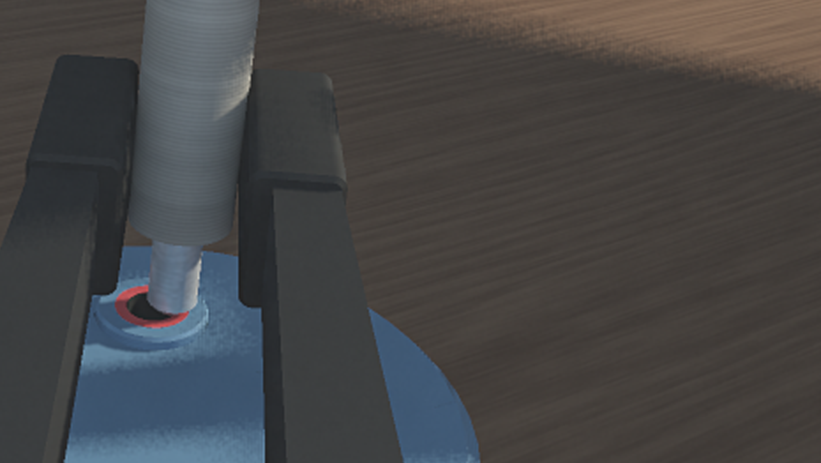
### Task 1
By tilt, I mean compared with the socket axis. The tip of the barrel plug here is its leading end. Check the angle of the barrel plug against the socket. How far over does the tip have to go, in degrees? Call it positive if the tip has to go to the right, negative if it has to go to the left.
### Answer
+2°

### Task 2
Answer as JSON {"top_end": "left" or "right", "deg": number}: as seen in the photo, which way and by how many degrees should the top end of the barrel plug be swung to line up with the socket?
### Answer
{"top_end": "left", "deg": 2}

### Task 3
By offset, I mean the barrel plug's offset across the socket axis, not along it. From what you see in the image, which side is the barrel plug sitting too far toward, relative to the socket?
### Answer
The right

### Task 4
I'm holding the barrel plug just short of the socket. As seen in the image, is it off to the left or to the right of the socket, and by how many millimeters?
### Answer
To the right, 2.1 mm

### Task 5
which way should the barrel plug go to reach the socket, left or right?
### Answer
left
